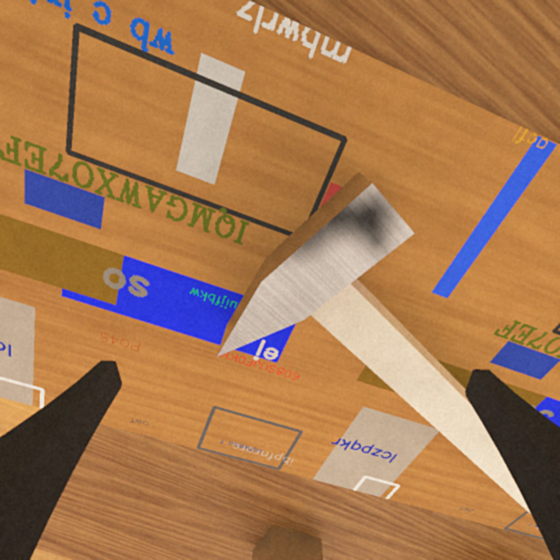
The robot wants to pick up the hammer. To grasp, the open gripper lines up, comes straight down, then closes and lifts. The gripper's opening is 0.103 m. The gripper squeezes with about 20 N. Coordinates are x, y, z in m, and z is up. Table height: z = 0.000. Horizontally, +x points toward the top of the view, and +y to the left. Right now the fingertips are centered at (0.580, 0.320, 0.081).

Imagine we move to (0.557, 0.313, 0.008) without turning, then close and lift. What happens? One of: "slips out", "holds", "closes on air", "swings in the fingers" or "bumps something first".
slips out
